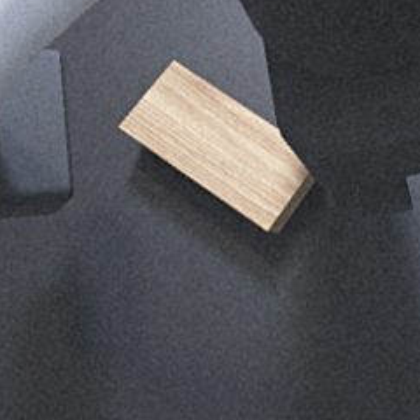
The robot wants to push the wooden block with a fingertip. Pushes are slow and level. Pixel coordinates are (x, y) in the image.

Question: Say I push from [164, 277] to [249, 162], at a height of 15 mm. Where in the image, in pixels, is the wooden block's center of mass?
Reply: [226, 147]

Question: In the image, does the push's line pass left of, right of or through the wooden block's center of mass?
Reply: Right of it

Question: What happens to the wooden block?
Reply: It slides, and turns counterclockwise by about 35° (seen from above).
